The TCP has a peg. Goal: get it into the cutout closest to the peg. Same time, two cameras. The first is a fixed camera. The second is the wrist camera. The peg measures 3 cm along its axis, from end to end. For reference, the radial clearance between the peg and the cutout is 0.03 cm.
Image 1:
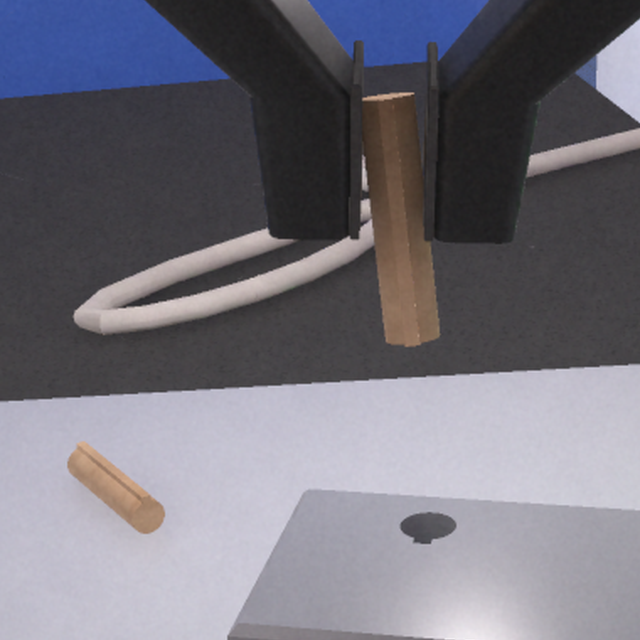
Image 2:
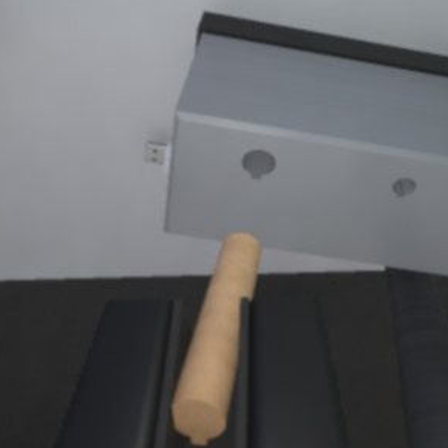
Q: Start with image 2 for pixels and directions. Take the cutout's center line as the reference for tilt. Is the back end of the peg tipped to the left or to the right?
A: left
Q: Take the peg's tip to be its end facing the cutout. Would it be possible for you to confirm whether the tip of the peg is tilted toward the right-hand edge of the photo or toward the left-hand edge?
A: It is tilted toward the right-hand edge.
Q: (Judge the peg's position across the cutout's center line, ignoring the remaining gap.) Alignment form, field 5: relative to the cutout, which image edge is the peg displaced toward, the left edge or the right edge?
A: Left edge
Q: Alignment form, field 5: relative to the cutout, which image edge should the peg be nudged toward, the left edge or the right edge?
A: Right edge
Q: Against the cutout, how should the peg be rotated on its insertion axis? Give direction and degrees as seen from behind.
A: Clockwise 11.1°
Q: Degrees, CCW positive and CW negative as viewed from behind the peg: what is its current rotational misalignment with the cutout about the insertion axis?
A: 11.1°
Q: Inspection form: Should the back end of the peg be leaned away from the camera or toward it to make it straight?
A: The back end should be leaned 9.4° away from the camera.
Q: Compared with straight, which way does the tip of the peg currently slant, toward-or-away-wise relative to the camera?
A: Away from the camera
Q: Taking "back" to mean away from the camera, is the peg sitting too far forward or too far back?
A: too far forward
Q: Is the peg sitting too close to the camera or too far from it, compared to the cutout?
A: Too close
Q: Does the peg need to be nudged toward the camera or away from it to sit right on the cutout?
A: Away from it
